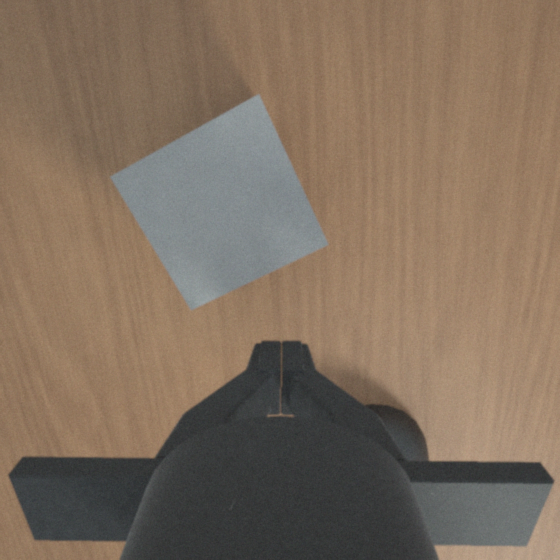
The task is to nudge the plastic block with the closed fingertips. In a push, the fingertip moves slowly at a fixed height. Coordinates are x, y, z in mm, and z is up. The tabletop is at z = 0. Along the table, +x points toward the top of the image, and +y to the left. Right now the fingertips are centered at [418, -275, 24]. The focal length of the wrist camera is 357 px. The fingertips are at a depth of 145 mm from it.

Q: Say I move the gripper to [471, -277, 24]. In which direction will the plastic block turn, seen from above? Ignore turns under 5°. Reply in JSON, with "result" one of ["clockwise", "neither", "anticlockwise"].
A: {"result": "anticlockwise"}

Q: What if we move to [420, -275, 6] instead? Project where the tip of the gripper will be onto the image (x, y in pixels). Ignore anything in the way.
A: [281, 338]
